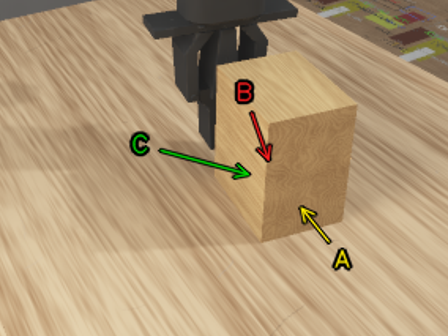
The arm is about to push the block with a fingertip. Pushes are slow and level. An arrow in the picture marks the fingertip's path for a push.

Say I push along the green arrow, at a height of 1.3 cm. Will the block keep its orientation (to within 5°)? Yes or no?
No
